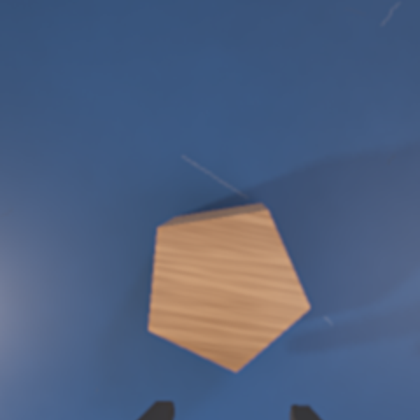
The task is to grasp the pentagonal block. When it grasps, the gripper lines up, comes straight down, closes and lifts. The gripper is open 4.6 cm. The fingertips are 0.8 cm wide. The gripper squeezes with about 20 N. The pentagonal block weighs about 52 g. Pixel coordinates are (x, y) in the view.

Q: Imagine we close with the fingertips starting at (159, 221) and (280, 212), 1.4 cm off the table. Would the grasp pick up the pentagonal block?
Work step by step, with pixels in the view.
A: Way in: clear.
The fingers overlap it by 2.5 cm from their tips.
Width at the pads: 3.8 cm
Once gripped, the pads press on it about 20° from head-on.
Weight: about 52 g
Center of mass: (225, 280), 2.4 cm horizontally from the middle of where it's gripped
The pads can hold that.
Answer: Yes
